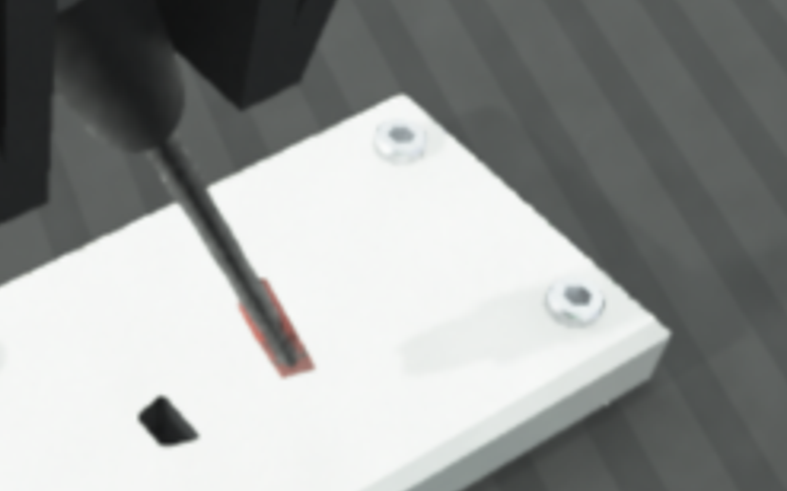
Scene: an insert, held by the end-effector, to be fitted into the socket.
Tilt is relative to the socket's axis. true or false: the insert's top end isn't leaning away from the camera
true
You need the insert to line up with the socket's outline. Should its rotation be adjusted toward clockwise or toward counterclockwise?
It should be adjusted toward counterclockwise.
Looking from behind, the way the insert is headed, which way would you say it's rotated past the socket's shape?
Clockwise.
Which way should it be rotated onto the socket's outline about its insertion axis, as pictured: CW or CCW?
CCW
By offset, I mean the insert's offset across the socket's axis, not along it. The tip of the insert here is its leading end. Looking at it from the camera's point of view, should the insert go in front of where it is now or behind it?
front
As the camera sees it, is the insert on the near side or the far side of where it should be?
the far side
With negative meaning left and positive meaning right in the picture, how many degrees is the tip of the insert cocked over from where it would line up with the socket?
17°
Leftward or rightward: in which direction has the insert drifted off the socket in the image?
Rightward
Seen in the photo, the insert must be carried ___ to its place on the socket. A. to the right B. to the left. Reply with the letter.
B
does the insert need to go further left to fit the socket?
yes
